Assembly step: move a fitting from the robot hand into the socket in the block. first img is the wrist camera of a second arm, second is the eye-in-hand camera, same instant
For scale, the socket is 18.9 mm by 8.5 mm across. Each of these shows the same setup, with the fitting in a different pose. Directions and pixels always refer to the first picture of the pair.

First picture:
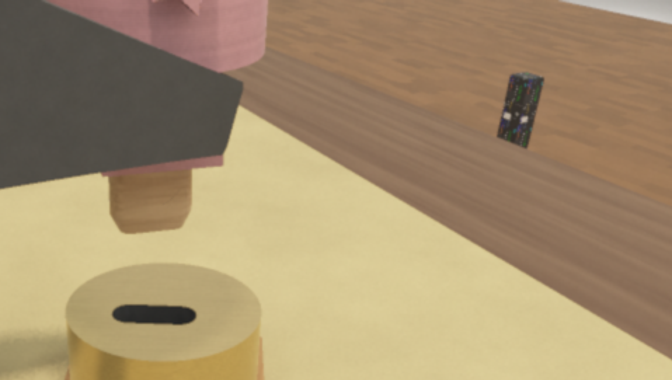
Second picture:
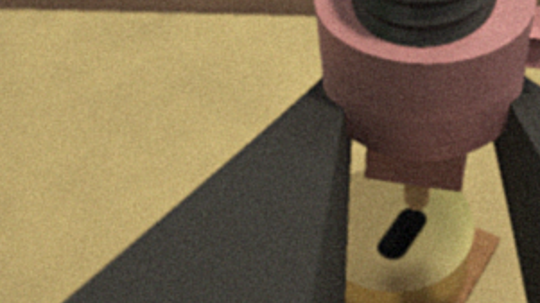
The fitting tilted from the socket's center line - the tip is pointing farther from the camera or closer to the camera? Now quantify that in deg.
0 degrees

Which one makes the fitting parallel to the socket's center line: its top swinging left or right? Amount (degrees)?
0 degrees

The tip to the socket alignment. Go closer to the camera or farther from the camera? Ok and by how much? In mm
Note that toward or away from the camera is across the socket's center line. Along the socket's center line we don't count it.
Farther, 5.0 mm

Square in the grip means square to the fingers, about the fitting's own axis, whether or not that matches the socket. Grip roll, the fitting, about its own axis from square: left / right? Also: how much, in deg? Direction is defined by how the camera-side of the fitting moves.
Left, 13 degrees
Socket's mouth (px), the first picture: [154, 314]
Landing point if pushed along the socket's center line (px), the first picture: [152, 326]
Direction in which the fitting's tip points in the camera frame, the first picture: [-0.01, 0.85, 0.53]

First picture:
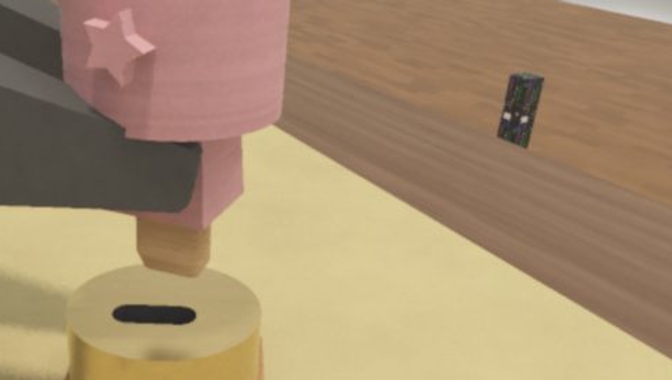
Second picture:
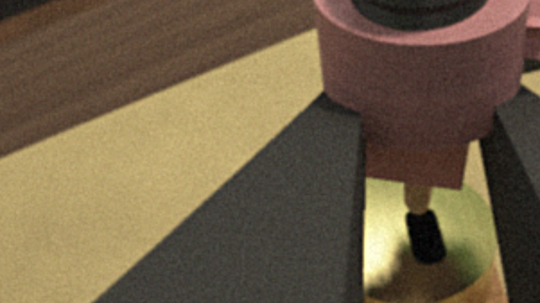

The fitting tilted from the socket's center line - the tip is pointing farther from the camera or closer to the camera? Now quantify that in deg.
0 degrees

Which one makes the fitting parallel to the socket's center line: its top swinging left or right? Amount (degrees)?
0 degrees

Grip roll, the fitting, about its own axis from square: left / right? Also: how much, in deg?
Left, 13 degrees
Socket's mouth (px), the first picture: [154, 314]
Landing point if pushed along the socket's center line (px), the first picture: [172, 314]
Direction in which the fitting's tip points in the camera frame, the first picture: [-0.01, 0.85, 0.53]

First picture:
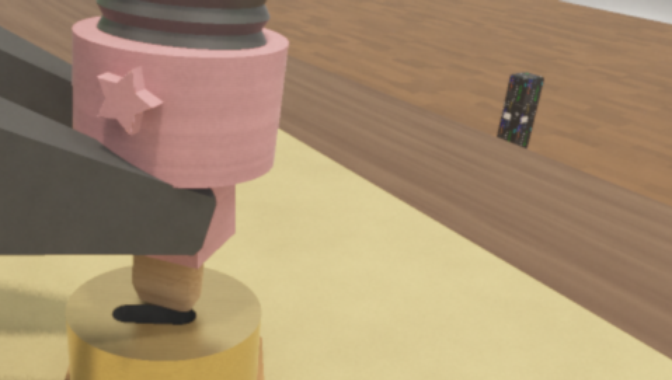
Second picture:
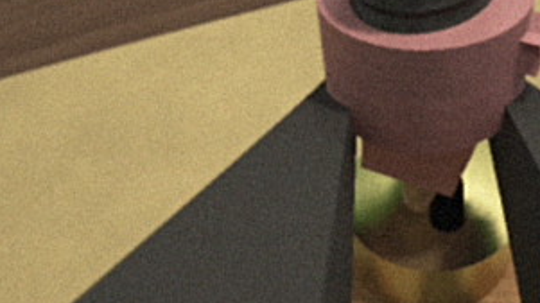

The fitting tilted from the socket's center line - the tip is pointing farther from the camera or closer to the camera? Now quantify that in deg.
Closer, 1 degree

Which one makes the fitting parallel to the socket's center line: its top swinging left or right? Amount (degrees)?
Left, 3 degrees

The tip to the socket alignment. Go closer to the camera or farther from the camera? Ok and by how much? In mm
Closer, 5.1 mm

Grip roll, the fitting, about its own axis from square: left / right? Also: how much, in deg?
Left, 26 degrees
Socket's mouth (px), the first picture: [154, 314]
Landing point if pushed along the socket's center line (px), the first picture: [165, 303]
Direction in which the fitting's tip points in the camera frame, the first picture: [-0.06, 0.86, 0.51]

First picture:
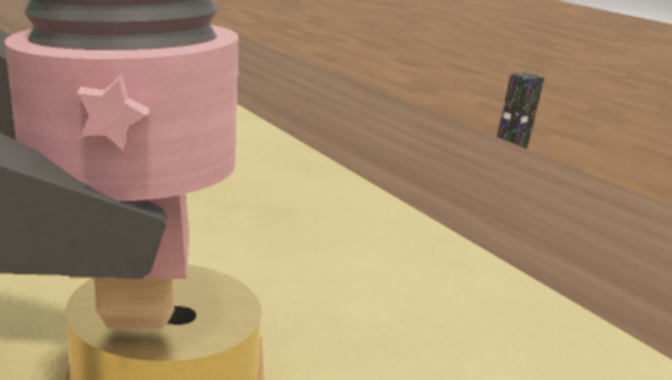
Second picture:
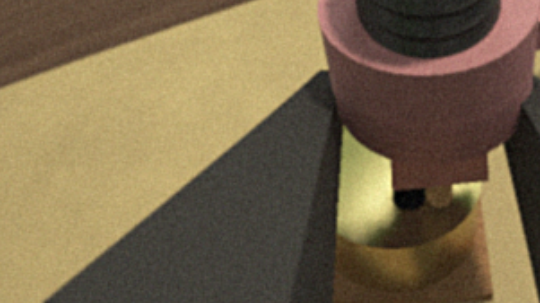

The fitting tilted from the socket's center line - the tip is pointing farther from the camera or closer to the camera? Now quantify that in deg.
Closer, 3 degrees

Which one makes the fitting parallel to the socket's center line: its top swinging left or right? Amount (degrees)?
Right, 1 degree

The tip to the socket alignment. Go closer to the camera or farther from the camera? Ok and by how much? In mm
Farther, 6.9 mm

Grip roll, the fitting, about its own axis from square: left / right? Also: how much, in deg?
Right, 1 degree
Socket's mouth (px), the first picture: [154, 314]
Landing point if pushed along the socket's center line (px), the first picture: [135, 330]
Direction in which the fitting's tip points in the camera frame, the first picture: [0.01, 0.87, 0.49]

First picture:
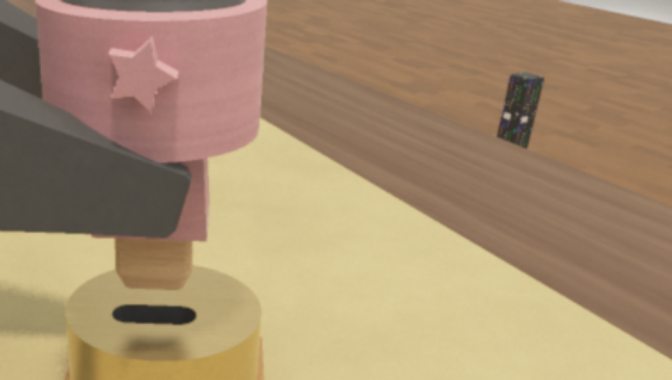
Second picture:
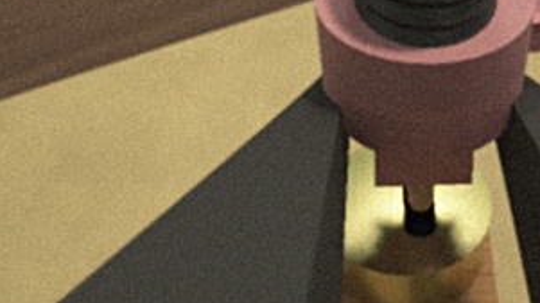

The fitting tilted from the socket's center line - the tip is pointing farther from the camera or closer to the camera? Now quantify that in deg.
0 degrees

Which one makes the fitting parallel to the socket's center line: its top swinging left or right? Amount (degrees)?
0 degrees

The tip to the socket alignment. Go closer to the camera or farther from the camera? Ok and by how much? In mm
0.0 mm

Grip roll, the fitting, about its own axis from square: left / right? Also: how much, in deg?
0 degrees
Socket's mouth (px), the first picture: [154, 314]
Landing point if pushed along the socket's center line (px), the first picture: [154, 314]
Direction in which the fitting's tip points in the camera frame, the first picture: [-0.01, 0.85, 0.53]
